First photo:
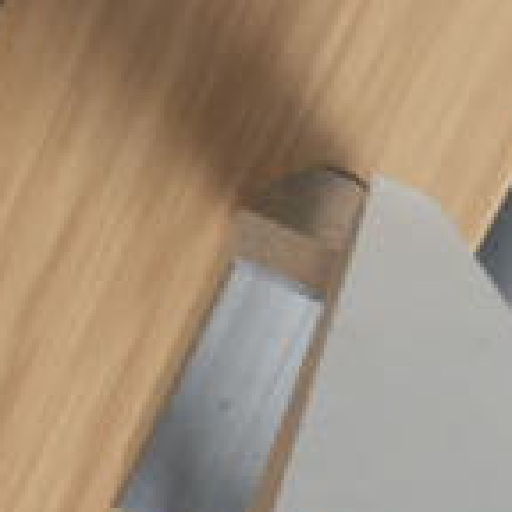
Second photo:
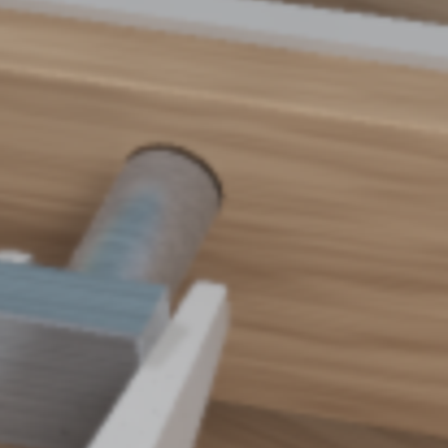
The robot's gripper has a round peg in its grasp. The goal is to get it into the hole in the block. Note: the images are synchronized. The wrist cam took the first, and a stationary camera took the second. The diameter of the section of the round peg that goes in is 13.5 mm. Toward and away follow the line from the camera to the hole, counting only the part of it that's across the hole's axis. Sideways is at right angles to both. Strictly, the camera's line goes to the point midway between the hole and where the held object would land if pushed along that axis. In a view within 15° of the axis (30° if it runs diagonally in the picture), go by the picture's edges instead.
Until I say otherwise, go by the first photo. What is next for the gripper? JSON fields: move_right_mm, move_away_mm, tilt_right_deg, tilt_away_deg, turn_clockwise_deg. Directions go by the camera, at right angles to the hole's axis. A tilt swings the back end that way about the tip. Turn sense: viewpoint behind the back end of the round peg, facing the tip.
{"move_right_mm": 0.1, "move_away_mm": 0.0, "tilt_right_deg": 0, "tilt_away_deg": 0, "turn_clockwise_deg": 0}
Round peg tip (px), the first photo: [314, 234]
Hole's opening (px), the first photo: [315, 228]
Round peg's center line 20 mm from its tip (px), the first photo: [312, 323]
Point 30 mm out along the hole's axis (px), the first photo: [312, 371]
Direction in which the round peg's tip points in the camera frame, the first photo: [0.00, -0.26, 0.97]
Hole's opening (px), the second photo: [172, 186]
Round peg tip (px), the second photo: [169, 192]
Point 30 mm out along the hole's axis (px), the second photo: [93, 331]
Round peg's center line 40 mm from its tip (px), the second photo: [62, 390]
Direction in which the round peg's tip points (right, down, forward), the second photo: [0.25, -0.66, 0.71]
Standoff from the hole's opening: 1 mm
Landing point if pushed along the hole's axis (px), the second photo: [172, 186]
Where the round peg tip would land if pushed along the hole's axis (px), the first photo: [314, 229]
